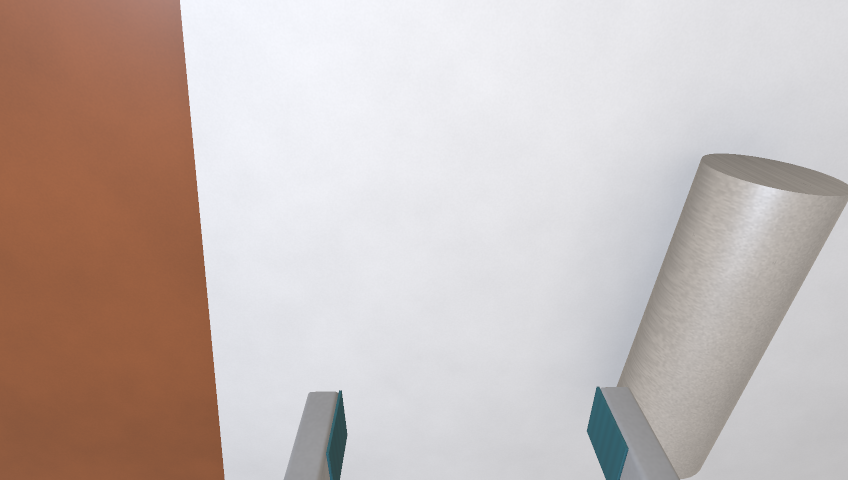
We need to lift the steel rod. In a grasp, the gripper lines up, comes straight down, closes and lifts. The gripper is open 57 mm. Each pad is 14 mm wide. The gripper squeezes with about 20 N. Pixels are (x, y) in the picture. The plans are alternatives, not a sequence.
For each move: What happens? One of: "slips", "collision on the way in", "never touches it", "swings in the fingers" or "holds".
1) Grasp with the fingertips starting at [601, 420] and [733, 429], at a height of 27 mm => slips
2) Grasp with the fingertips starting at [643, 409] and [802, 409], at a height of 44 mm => never touches it
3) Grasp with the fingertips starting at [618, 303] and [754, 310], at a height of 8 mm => holds
